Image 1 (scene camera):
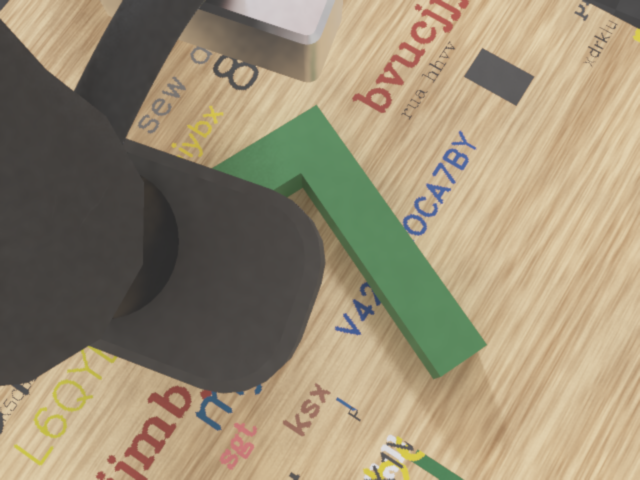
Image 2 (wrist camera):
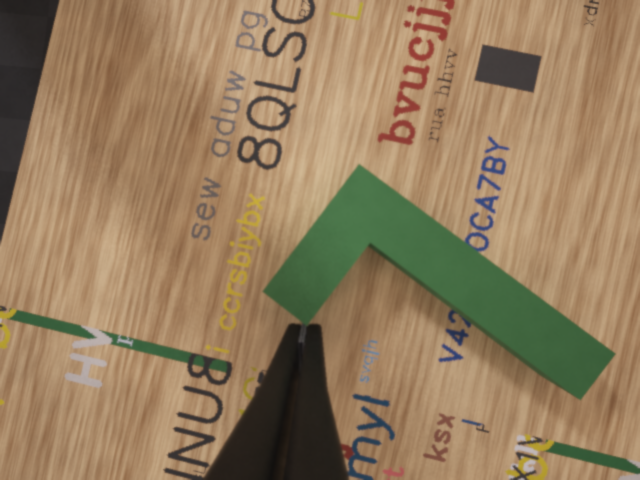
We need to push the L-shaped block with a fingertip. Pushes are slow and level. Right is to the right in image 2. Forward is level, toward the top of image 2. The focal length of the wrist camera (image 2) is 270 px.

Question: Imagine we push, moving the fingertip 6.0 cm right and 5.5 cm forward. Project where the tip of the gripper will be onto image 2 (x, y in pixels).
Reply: (437, 219)

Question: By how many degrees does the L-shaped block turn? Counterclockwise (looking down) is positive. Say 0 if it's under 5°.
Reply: -29

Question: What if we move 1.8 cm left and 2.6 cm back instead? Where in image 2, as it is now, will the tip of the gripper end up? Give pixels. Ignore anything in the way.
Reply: (265, 395)
